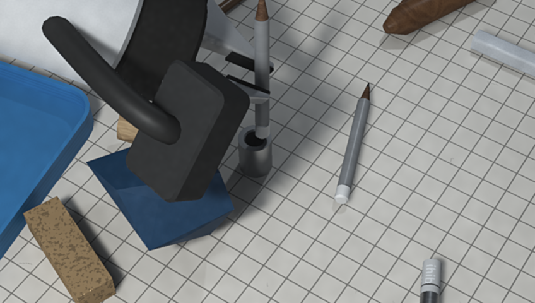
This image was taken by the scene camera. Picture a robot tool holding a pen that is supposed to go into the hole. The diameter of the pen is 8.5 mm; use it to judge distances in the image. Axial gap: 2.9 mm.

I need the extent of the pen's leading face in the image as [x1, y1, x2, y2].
[256, 132, 267, 138]

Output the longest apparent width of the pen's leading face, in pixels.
11 px

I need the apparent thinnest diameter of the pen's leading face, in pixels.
6 px

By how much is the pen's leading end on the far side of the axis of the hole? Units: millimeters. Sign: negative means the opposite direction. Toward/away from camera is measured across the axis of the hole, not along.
-0.5

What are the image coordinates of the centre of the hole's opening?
(254, 138)

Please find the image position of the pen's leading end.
(262, 135)

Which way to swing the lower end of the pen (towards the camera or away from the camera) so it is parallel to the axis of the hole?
away

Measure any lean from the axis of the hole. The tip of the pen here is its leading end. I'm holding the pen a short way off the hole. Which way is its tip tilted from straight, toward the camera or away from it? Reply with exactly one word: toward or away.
toward

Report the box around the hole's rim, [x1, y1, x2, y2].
[245, 130, 264, 145]

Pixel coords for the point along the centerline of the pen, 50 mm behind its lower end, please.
(262, 62)

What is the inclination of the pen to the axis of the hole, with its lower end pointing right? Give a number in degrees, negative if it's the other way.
-1

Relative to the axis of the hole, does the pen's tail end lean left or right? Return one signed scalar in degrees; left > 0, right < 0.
-1

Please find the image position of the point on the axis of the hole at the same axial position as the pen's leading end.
(254, 134)

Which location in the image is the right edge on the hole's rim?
(264, 137)

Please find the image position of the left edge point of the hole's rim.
(244, 138)

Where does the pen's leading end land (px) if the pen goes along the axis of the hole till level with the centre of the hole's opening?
(262, 138)

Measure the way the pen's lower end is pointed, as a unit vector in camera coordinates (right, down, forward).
[0.00, 0.80, 0.60]
